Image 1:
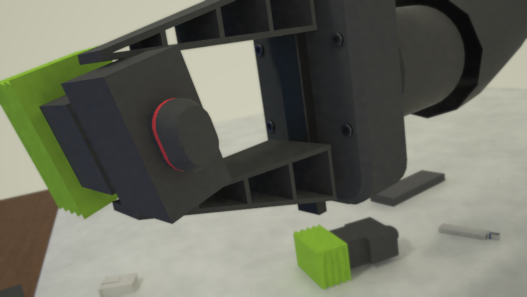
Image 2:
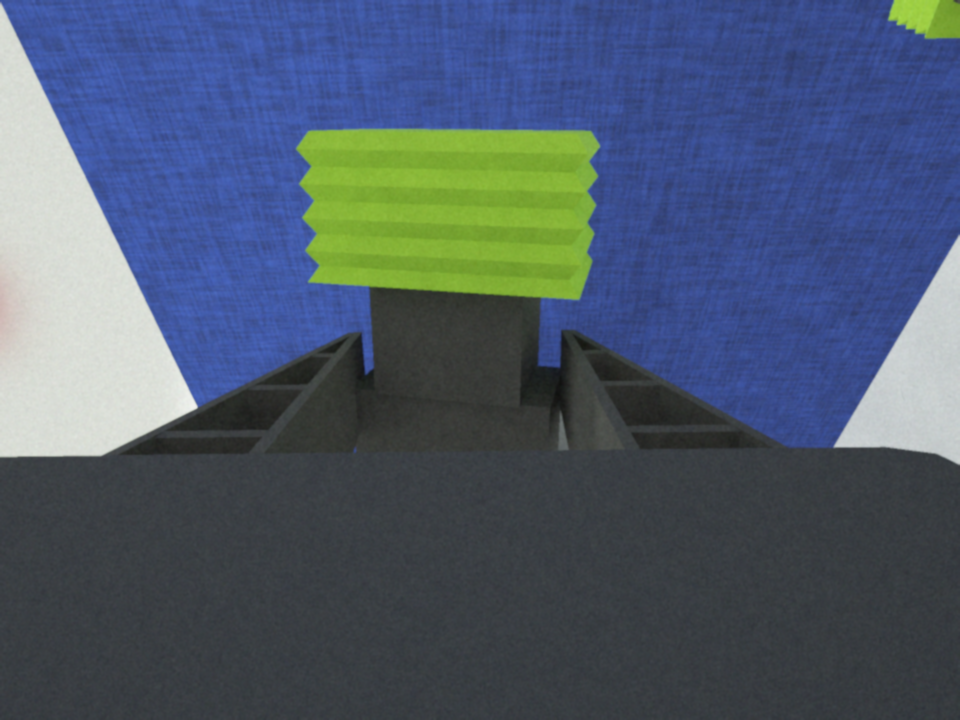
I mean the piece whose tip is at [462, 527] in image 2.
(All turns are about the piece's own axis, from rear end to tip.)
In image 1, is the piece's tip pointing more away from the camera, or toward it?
toward

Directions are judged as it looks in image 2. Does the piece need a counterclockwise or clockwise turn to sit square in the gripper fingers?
counterclockwise

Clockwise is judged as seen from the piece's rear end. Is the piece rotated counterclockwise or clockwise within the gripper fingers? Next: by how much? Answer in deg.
clockwise, 13 degrees
